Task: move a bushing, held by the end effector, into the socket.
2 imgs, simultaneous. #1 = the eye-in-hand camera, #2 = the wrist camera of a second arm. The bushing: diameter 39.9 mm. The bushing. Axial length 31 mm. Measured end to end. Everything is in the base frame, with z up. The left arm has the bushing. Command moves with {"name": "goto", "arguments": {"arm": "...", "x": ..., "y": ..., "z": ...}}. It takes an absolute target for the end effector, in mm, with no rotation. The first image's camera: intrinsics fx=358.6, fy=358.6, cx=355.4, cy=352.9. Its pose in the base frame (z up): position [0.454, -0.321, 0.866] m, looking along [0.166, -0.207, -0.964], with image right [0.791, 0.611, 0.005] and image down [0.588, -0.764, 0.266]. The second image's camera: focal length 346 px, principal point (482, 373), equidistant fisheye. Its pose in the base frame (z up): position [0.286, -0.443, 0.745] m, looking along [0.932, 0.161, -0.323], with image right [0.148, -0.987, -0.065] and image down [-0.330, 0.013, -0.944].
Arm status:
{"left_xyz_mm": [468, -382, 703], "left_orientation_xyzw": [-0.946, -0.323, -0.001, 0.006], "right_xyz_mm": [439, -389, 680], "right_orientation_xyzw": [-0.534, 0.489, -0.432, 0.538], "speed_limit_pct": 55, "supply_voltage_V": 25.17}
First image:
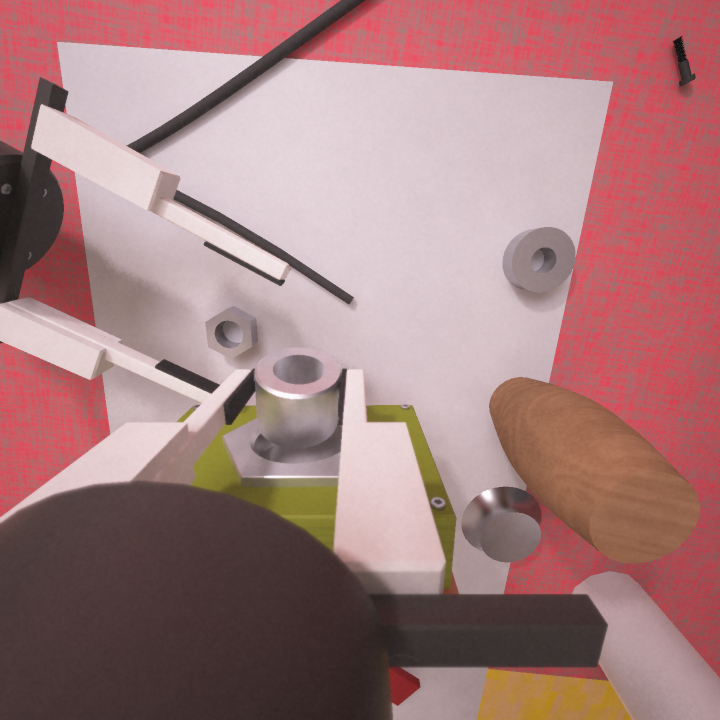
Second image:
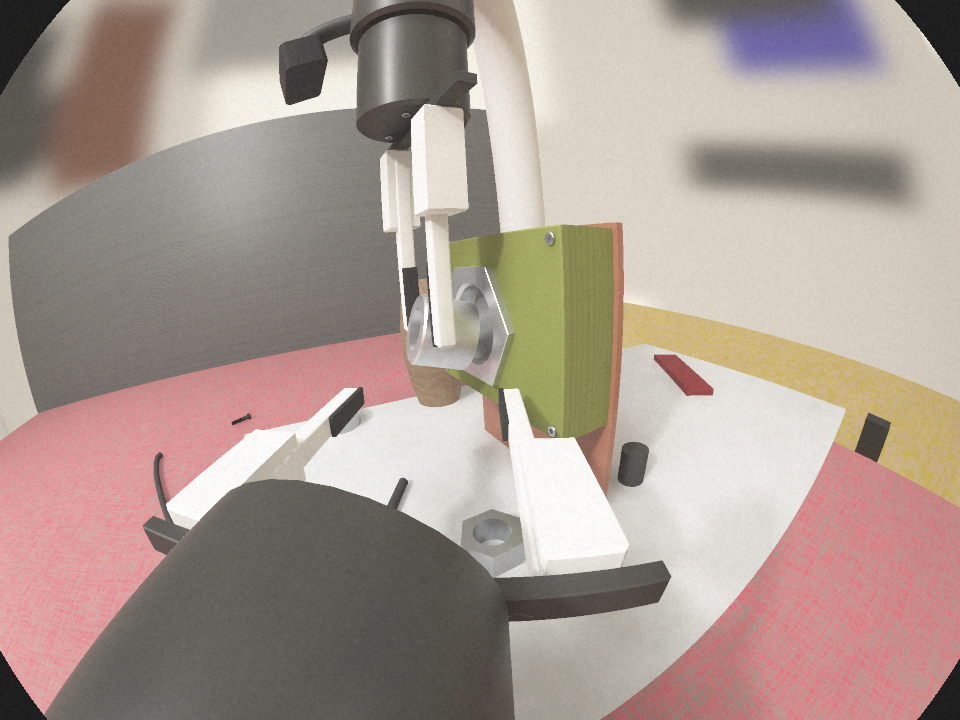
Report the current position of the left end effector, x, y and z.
[468, -382, 703]
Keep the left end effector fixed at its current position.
{"name": "goto", "arguments": {"arm": "left", "x": 468, "y": -382, "z": 703}}
